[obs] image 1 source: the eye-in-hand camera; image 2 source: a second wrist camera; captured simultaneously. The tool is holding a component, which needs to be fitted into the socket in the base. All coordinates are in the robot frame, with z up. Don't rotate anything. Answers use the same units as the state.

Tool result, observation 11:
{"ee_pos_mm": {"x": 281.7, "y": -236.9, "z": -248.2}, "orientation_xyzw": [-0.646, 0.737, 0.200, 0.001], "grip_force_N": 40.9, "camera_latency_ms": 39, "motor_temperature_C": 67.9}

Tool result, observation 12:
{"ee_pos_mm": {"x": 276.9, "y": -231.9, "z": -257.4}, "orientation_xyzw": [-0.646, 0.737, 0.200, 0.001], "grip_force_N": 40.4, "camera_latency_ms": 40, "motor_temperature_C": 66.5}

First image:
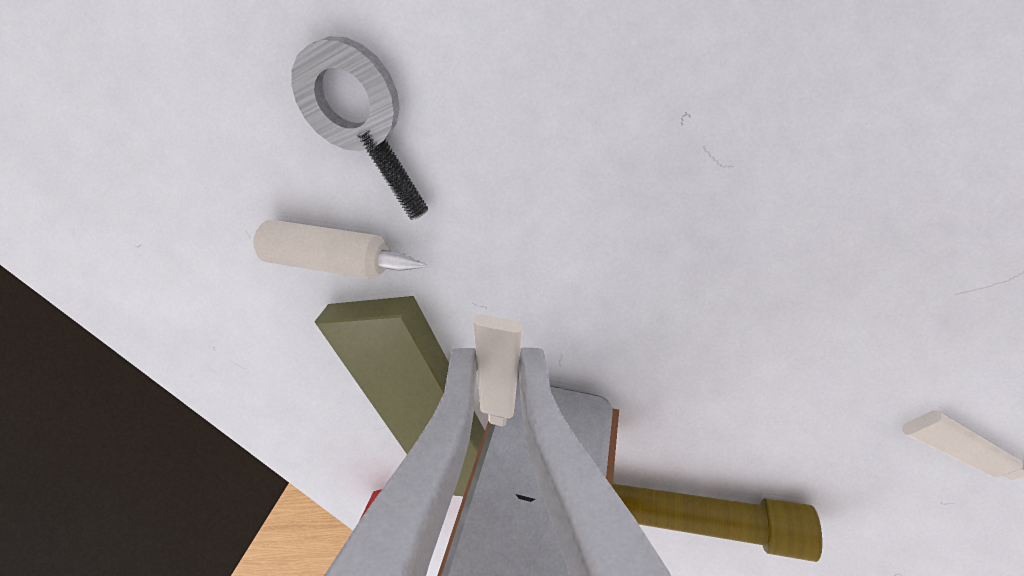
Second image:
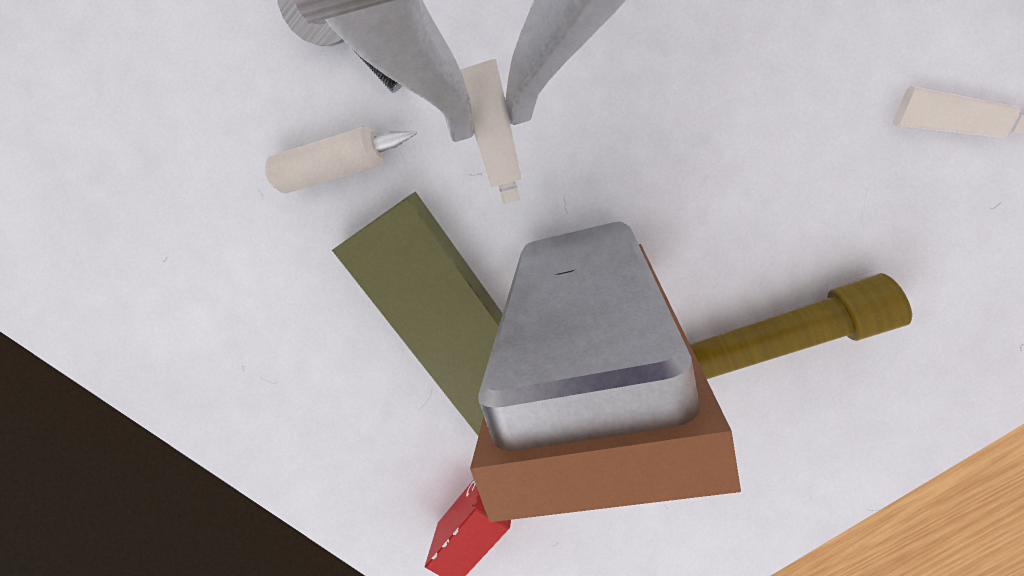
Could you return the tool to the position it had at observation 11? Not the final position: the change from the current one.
{"x": 4.8, "y": -5.0, "z": 9.2}
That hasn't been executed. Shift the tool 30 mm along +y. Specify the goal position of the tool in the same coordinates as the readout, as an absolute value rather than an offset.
{"x": 276.9, "y": -201.9, "z": -257.4}
